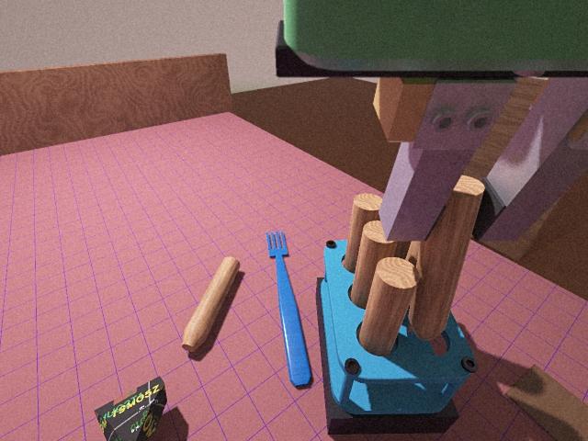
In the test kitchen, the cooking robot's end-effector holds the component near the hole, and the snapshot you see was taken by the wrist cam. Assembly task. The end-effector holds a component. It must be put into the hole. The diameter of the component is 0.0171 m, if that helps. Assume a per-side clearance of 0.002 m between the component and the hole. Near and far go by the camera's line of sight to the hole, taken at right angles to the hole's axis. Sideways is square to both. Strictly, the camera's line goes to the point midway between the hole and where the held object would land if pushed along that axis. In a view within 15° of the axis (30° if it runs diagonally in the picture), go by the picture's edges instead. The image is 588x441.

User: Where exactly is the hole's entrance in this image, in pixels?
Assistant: (427, 335)

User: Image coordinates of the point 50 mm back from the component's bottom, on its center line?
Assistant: (439, 259)

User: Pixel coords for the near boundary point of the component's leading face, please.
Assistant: (420, 338)

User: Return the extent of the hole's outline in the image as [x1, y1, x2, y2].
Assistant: [406, 317, 450, 355]

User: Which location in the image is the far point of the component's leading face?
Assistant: (427, 325)

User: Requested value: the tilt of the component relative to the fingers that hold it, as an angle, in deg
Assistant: 16.8°

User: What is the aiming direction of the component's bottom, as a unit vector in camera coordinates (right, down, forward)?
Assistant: [0.12, 0.83, 0.55]

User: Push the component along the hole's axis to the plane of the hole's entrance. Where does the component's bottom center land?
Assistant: (423, 332)

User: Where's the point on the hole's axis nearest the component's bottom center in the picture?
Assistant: (428, 334)

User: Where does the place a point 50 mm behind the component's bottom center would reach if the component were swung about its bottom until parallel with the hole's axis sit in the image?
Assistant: (458, 263)

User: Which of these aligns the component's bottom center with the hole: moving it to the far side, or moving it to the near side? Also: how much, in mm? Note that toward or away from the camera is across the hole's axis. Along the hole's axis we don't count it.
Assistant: Near side, 0.3 mm

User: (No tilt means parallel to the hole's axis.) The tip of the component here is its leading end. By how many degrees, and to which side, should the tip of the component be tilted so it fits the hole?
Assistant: 7.6° to the left
